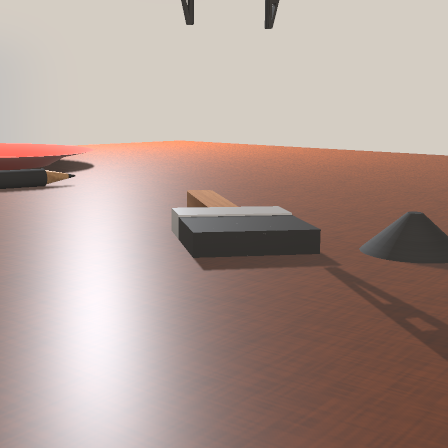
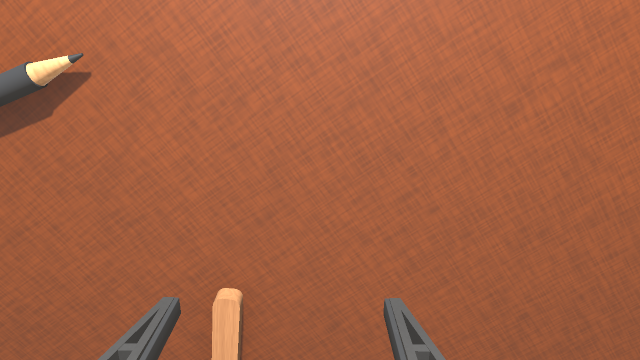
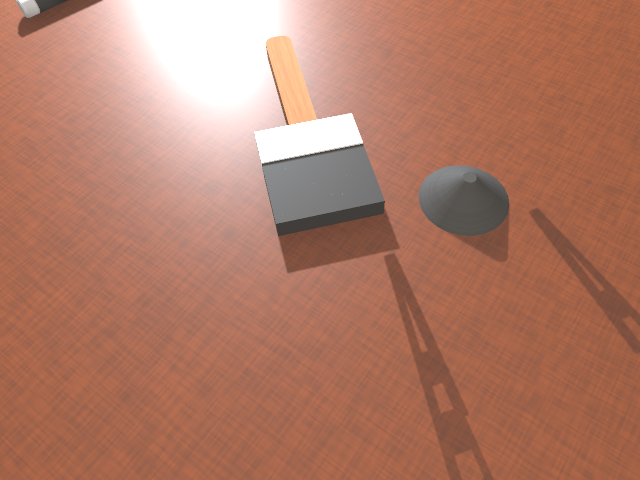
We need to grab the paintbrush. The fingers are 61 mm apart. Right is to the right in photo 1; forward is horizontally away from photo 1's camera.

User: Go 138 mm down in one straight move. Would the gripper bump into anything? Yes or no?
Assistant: Yes
